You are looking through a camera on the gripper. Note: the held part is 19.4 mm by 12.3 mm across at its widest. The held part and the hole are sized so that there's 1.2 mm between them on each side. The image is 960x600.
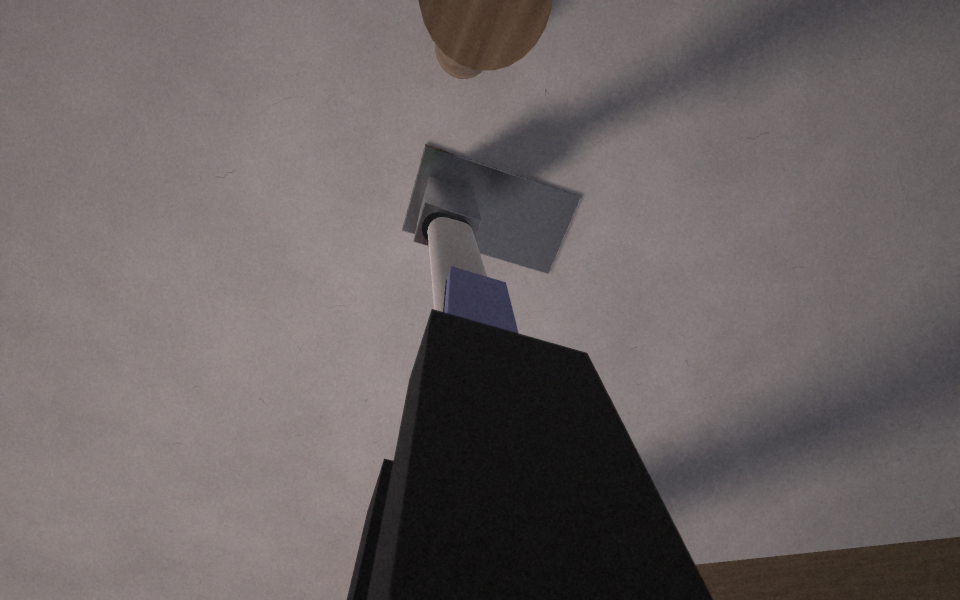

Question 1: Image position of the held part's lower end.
(450, 233)
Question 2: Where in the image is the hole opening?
(447, 231)
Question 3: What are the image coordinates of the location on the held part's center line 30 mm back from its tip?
(456, 263)
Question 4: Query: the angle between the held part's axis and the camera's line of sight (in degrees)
22°
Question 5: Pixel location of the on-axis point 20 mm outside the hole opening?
(447, 246)
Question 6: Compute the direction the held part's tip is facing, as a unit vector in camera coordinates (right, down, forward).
[-0.13, -0.49, 0.86]
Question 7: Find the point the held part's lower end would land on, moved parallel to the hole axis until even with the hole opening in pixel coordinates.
(450, 229)
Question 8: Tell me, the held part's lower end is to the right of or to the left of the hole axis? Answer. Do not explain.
right
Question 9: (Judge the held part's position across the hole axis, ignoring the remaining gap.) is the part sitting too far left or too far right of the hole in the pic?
too far right
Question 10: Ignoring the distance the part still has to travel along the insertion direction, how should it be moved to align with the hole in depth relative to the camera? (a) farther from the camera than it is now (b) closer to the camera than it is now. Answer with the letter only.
a
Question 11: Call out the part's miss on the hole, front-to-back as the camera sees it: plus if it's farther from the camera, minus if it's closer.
-0.9 mm
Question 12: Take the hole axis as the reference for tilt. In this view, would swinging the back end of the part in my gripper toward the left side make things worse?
No
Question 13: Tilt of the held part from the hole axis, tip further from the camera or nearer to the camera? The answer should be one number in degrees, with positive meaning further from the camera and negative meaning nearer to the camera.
-4
